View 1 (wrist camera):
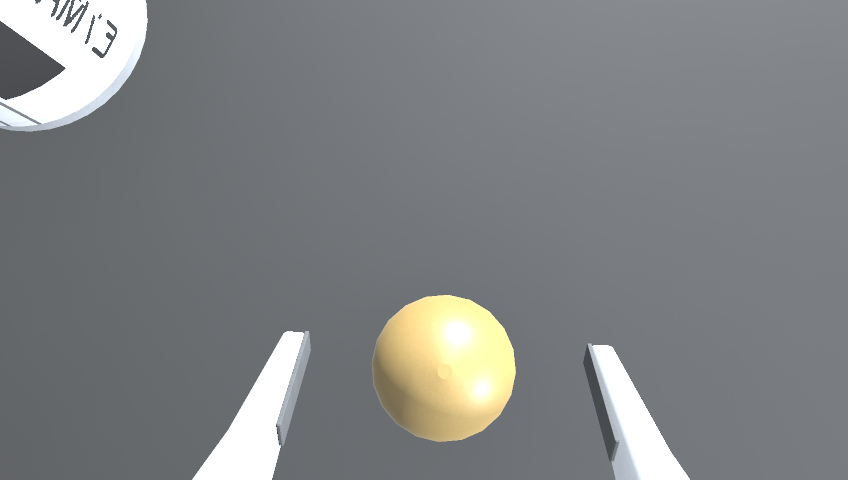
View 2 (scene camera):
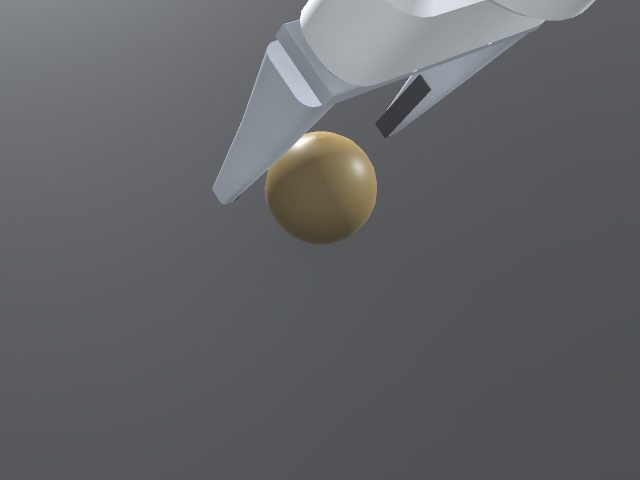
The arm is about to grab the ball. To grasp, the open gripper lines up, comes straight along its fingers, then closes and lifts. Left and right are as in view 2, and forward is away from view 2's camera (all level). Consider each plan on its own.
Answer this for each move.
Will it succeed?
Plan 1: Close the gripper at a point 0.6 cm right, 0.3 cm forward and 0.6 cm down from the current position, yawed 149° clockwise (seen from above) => Yes
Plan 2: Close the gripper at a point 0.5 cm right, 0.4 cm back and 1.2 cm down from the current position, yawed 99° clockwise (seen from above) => Yes
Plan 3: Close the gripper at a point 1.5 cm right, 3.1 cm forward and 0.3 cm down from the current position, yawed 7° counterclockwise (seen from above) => No
